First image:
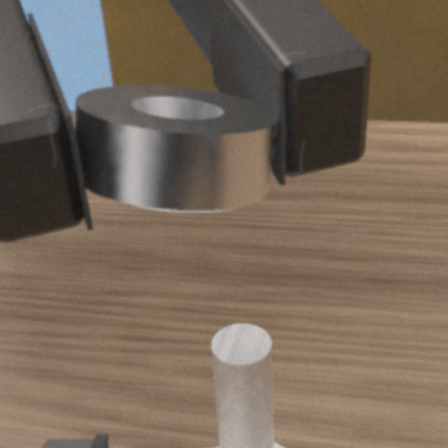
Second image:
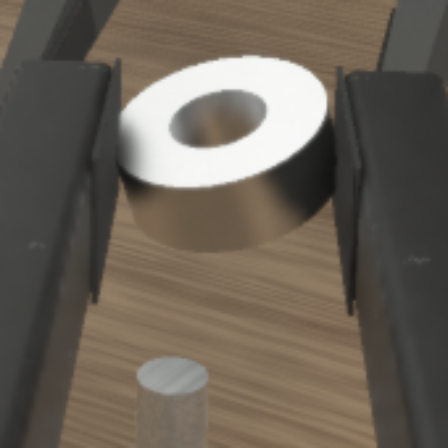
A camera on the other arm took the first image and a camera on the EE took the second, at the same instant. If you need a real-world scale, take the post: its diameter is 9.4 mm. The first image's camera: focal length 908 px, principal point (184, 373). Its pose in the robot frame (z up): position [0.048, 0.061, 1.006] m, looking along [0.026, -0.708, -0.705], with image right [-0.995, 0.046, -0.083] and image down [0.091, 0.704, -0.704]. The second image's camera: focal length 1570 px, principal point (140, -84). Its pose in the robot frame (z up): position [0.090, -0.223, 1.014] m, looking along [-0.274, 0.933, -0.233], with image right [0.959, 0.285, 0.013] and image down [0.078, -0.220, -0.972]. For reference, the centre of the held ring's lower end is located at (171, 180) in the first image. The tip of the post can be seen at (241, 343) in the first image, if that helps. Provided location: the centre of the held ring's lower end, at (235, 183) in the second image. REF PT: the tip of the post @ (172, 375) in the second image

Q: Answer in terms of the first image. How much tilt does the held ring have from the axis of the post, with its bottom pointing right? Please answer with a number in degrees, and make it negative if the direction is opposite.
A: -10
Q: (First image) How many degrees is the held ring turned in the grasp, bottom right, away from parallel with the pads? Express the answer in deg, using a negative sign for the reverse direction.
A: -14
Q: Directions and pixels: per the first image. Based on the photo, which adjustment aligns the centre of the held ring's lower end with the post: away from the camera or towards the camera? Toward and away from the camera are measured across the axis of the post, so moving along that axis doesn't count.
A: towards
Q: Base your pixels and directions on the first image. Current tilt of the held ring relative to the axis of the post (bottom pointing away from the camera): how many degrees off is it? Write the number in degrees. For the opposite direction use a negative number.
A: -16
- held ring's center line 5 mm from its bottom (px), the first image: (174, 144)
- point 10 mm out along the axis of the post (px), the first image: (238, 295)
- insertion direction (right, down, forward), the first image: [0.08, 0.70, 0.71]
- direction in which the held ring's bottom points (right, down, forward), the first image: [-0.09, 0.87, 0.48]
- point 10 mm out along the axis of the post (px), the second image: (174, 305)
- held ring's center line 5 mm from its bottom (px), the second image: (226, 151)
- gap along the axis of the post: 29.2 mm
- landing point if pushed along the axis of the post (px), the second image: (229, 396)
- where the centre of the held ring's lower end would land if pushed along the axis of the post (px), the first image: (188, 336)
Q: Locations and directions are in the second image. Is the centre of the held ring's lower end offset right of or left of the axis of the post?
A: right
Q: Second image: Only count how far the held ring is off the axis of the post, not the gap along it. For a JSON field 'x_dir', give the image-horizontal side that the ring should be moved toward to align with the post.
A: left
